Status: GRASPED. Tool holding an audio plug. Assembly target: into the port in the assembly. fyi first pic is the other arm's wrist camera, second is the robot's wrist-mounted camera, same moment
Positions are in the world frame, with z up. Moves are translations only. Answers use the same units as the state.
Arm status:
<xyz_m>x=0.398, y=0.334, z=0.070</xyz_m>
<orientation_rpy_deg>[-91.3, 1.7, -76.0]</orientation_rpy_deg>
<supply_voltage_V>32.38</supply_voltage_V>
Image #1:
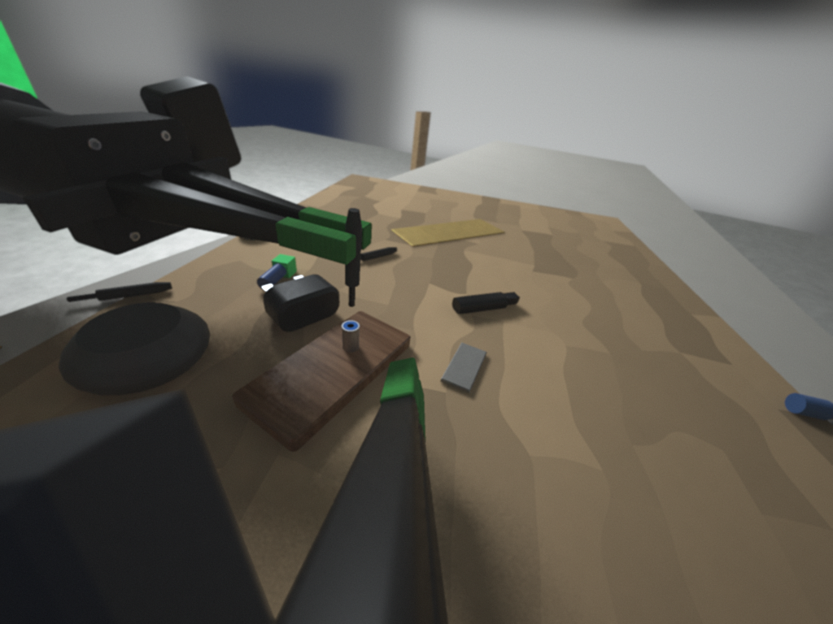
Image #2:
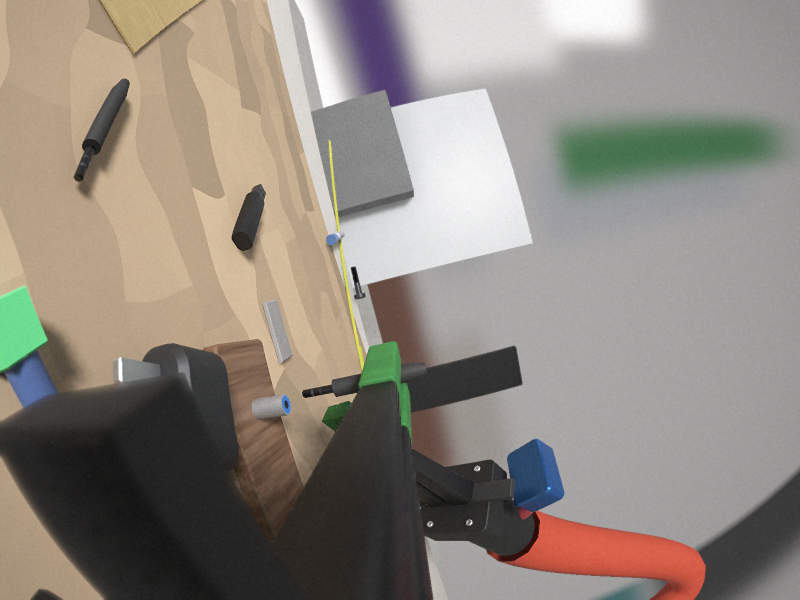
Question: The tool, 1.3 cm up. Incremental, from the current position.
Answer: x=0.000, y=0.000, z=0.013

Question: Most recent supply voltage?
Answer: 32.38 V
